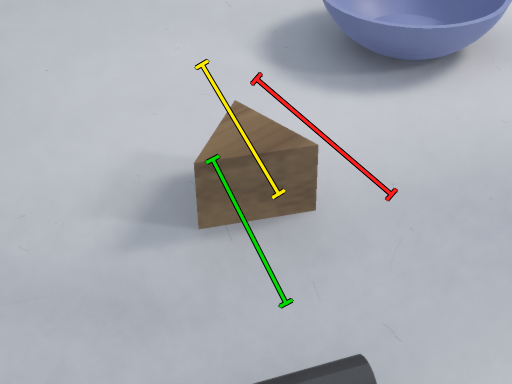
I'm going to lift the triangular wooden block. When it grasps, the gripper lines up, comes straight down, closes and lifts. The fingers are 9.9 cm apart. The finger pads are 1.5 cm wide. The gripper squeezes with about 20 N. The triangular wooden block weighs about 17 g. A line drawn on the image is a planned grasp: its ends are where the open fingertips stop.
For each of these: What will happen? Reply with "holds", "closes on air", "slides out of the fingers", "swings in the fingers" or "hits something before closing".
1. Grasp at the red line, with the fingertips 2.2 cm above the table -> closes on air
